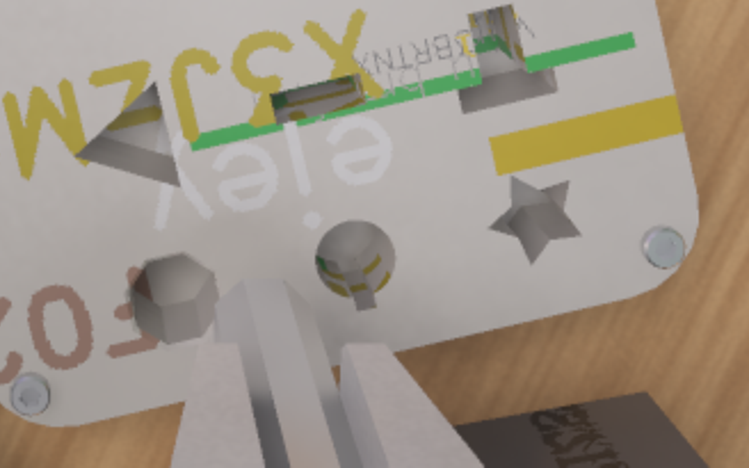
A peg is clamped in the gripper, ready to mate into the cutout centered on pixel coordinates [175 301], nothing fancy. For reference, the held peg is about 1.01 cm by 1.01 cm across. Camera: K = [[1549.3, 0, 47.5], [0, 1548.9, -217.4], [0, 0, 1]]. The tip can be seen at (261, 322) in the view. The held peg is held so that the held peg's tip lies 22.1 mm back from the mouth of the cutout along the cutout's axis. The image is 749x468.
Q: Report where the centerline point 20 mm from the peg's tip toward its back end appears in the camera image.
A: (290, 433)
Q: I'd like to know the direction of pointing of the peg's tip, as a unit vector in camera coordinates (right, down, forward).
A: [0.00, -0.18, 0.98]
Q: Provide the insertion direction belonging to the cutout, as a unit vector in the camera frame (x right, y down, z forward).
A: [0.00, -0.07, 1.00]
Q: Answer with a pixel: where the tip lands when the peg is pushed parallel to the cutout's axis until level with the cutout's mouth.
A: (237, 246)
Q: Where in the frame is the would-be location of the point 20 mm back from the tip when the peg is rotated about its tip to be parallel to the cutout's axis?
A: (290, 411)
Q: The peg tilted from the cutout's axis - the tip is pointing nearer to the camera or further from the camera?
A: nearer
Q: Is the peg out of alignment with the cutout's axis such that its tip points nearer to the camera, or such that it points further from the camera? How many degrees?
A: nearer, 6°
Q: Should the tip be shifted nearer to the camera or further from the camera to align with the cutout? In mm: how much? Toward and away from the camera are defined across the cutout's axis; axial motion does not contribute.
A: further, 4.8 mm
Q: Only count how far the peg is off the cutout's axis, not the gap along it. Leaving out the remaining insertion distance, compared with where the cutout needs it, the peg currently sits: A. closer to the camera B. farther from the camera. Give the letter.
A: A
